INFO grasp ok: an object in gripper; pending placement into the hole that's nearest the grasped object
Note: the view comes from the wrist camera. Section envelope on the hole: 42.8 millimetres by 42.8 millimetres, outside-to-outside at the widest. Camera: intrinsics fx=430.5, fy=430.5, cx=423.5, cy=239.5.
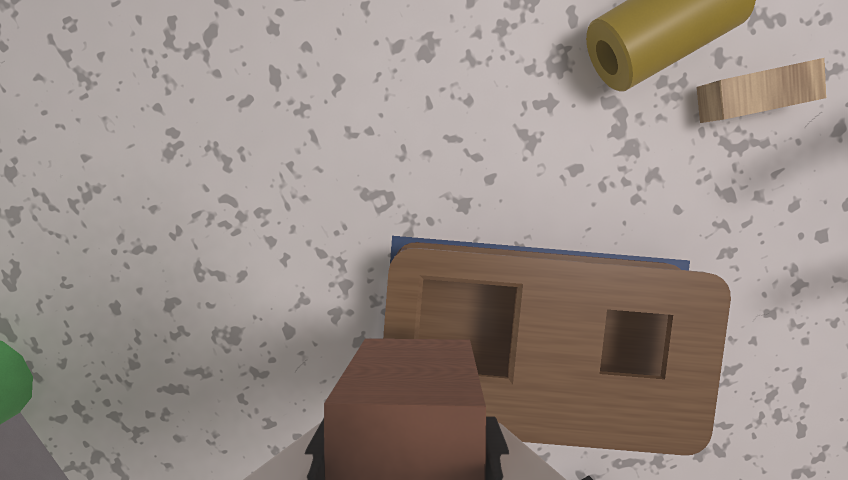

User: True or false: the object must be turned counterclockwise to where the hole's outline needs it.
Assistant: False

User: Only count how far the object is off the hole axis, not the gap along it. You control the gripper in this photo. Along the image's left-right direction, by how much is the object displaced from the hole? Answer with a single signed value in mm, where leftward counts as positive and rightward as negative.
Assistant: +22.7 mm

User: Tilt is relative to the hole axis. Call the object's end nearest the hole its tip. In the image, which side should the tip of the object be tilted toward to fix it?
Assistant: Left

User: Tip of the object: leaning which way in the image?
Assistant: Right

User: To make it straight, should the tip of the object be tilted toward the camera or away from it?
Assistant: The tip should be tilted 1.7° toward the camera.

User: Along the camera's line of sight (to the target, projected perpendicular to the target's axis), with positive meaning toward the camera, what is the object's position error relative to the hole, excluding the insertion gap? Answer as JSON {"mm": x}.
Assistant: {"mm": -9.3}

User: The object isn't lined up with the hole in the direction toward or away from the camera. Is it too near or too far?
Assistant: Too far

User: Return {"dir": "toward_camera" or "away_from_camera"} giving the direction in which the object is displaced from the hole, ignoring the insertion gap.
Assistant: {"dir": "away_from_camera"}
